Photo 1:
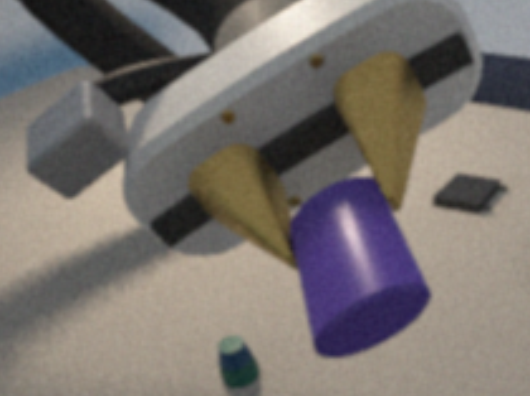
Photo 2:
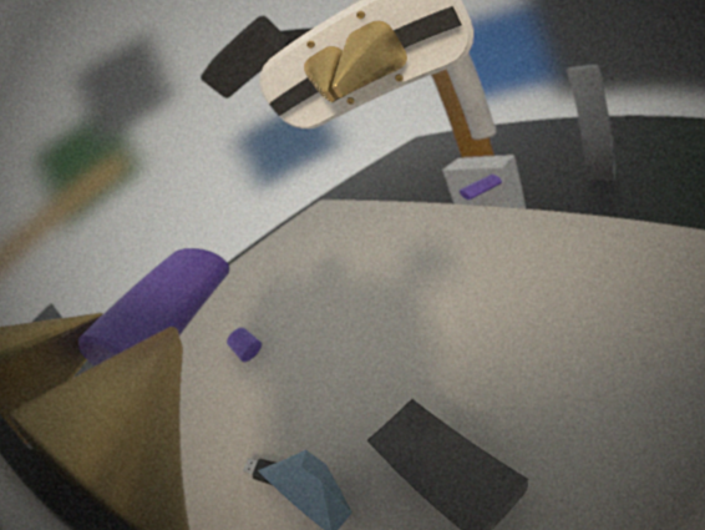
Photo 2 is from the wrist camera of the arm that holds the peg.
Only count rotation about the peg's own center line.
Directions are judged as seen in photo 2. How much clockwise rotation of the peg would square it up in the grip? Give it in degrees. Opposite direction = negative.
0
